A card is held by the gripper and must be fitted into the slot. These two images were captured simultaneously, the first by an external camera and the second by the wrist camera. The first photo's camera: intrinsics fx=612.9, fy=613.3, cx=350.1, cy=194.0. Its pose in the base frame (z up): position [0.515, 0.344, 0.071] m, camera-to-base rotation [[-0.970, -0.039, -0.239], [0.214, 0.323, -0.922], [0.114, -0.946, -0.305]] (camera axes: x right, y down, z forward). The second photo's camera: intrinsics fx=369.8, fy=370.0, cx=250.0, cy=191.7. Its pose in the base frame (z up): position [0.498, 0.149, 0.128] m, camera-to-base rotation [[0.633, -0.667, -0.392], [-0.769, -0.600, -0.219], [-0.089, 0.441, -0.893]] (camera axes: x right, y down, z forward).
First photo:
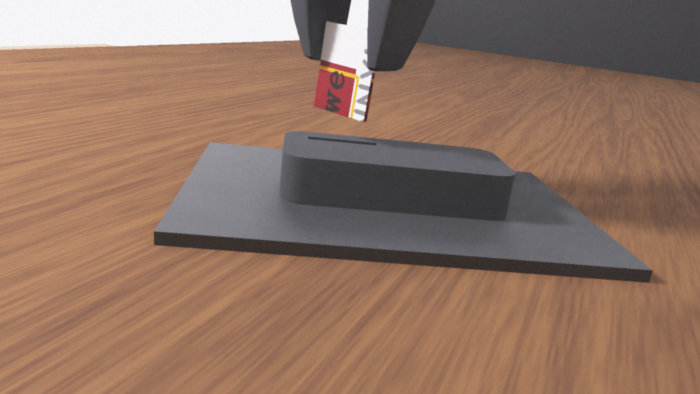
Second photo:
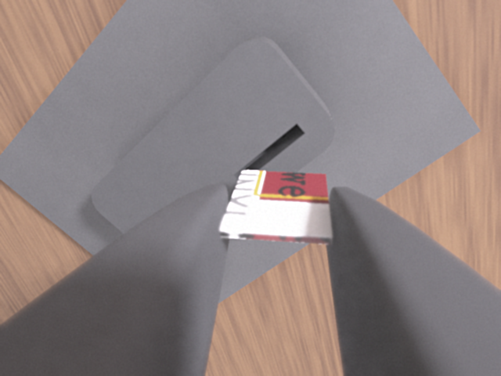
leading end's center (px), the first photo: (339, 113)
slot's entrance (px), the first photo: (342, 141)
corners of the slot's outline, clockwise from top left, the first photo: (307, 136), (376, 143), (377, 145), (307, 138)
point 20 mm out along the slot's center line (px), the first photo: (348, 87)
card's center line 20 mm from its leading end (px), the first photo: (348, 60)
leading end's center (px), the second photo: (283, 175)
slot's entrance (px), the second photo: (268, 154)
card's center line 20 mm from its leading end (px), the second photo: (278, 209)
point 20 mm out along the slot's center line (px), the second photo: (264, 181)
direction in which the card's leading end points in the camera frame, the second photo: [0.14, -0.46, 0.88]
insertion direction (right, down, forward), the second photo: [0.09, -0.44, 0.89]
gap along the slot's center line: 9.0 mm
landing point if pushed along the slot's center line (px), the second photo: (283, 163)
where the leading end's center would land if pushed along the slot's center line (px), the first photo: (336, 137)
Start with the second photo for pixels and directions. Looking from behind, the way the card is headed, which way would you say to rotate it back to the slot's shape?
Counterclockwise.
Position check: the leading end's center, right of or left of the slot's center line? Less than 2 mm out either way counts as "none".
right
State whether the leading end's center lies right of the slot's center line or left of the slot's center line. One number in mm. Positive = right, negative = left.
+5.0
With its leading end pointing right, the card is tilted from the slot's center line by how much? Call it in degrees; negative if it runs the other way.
+3
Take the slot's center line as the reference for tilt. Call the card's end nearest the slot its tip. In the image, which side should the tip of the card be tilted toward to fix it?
Left
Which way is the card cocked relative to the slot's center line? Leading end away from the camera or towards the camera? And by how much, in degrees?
1° towards
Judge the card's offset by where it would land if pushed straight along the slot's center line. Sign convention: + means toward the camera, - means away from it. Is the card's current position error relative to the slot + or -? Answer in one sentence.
The error is -.
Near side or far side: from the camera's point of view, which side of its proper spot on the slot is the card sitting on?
Far side
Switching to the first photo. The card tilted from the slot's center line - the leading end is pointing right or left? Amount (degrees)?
3° left
